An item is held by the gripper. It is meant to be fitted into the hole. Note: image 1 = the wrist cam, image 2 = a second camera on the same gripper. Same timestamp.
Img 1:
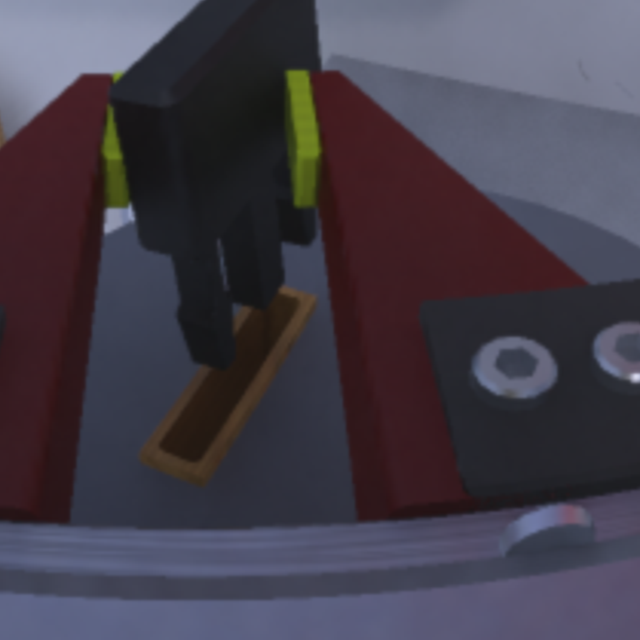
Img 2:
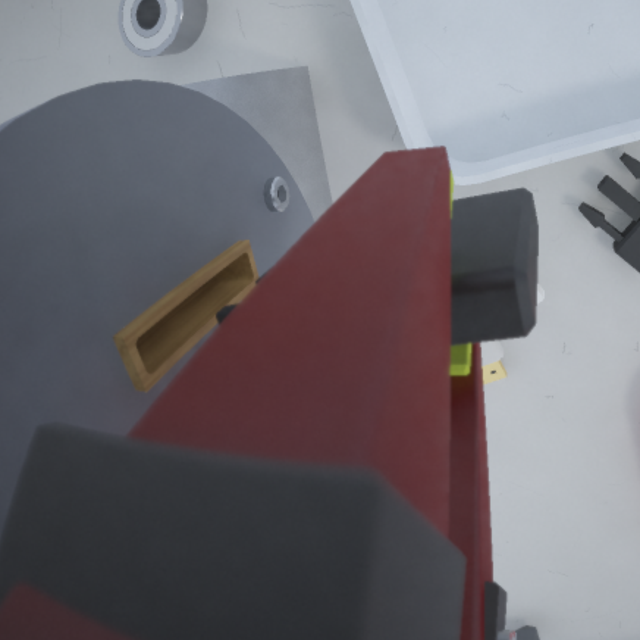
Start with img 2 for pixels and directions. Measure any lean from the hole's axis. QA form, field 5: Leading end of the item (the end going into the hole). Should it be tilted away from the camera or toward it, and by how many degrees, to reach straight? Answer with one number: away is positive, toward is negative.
-2.9°
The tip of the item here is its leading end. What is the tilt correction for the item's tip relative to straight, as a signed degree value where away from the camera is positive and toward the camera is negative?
-2.9°
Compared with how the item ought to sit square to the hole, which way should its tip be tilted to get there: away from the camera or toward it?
Toward it
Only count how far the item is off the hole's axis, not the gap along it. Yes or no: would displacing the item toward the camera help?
Yes
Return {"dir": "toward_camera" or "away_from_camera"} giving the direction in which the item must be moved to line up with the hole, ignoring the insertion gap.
{"dir": "toward_camera"}
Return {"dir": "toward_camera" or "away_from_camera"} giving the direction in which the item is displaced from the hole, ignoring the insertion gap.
{"dir": "away_from_camera"}
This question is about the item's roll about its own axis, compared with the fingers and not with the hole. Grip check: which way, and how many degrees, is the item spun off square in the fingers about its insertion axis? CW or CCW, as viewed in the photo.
CW 28.1°
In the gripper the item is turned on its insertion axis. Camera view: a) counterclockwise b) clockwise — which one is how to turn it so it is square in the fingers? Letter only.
a
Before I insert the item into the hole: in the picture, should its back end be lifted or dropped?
Dropped
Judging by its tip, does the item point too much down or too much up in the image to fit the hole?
down
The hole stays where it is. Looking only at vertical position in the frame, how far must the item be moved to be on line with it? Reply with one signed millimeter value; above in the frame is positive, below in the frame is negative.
-2 mm
